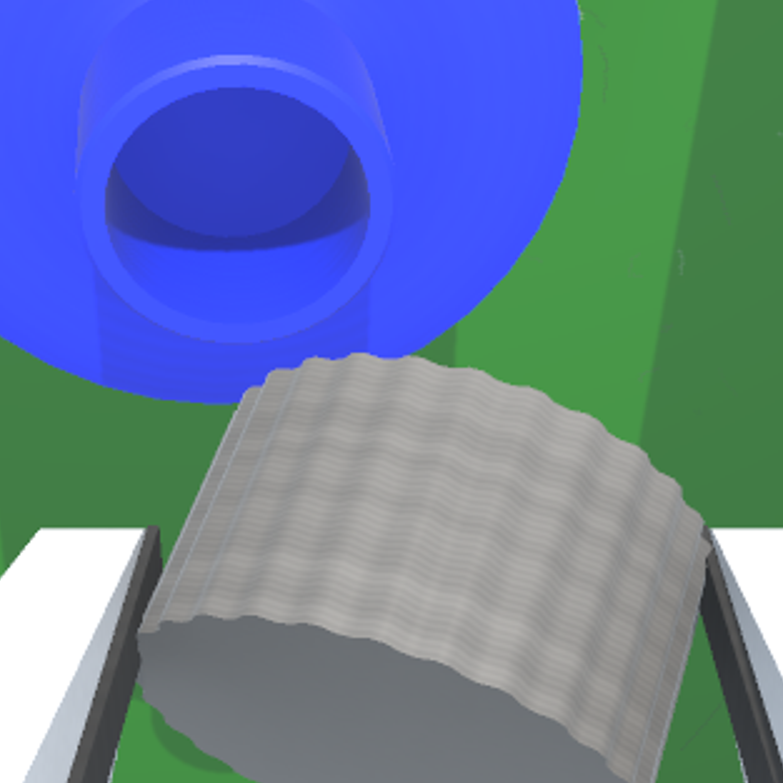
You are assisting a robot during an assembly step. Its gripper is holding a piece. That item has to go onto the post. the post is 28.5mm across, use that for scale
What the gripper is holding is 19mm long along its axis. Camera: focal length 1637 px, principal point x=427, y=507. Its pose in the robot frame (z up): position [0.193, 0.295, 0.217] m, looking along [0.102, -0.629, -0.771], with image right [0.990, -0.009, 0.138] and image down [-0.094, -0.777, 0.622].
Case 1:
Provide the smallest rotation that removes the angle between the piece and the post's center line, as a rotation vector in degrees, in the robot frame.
[-21, 26, 0]

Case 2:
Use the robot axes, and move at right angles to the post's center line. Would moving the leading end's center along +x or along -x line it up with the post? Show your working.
Move right ≈ -13.3 mm, along [0.99, 0.10, 0.00]
Move farther from the camera ≈ -2.7 mm, along [0.10, -0.99, 0.00]
x: -13.3 × 0.99 + -2.7 × 0.1 = -13.4 mm
So: -x

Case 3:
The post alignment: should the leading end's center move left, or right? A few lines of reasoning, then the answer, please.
Leading end at x=466, y=508, post at x=238, y=211
Gap along the axis ≈ 42.5 mm
Pushed straight on, it lands at x=391, y=212
Its miss has a component of 150.3 px right
Scale that way ≈ 11.27 px/mm
Offset = 150.3 / 11.27 = 13.3 mm
So: Left

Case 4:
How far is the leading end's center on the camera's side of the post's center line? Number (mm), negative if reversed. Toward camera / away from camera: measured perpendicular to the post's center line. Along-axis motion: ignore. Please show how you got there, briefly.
Leading end at x=466, y=508, post at x=238, y=211
Gap along the axis ≈ 42.5 mm
Pushed straight on, it lands at x=391, y=212
Its miss has a component of 26.8 px farther from the camera
Scale that way ≈ 10.05 px/mm
Offset = 26.8 / 10.05 = 2.7 mm
So: -2.7

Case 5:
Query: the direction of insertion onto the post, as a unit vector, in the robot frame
[0.00, 0.00, -1.00]

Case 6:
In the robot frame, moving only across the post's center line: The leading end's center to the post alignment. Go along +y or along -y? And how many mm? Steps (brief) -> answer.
Move right ≈ -13.3 mm, along [0.99, 0.10, 0.00]
Move farther from the camera ≈ -2.7 mm, along [0.10, -0.99, 0.00]
y: -13.3 × 0.1 + -2.7 × -0.99 = 1.3 mm
So: +y, 1.3 mm

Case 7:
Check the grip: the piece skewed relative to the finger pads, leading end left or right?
Right

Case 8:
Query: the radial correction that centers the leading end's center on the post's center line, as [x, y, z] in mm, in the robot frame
[-13.5, 1.3, 0.0]

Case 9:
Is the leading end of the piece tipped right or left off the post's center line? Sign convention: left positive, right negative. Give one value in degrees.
-27

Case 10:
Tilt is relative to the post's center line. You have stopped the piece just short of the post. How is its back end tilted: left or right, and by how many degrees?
Left, 27°

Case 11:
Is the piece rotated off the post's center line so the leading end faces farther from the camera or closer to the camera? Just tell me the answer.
Closer
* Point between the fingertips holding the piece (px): x=427, y=552
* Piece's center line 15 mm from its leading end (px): x=398, y=699
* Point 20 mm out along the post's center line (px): x=251, y=334
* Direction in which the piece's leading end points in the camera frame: [0.30, -0.83, 0.47]
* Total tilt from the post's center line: 34°
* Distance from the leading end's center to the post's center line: 13.6 mm
